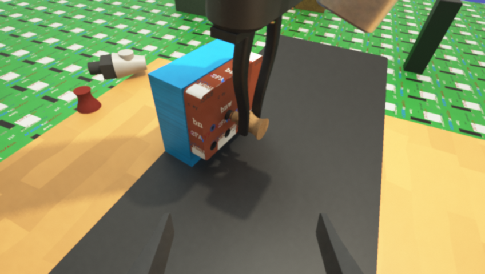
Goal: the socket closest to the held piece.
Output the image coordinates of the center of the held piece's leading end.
(228, 113)
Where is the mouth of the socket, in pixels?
(227, 115)
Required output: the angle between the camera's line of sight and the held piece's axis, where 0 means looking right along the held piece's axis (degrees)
63
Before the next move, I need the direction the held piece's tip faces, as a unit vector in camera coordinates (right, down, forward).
[-0.83, -0.40, 0.38]
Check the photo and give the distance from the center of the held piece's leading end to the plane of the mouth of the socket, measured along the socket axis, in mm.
0.7
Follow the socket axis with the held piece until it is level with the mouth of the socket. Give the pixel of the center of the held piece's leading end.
(227, 113)
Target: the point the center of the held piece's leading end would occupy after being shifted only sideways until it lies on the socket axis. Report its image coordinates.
(228, 115)
